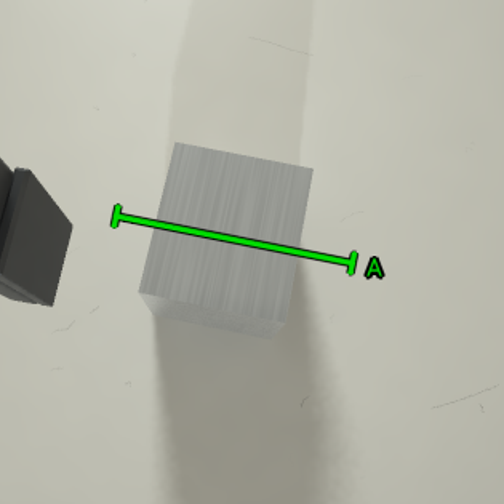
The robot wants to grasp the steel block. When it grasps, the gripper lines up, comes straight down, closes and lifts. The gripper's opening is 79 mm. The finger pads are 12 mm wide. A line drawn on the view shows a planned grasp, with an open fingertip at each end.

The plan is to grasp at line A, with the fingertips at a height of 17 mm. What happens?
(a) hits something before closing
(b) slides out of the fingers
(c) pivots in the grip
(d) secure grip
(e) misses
d
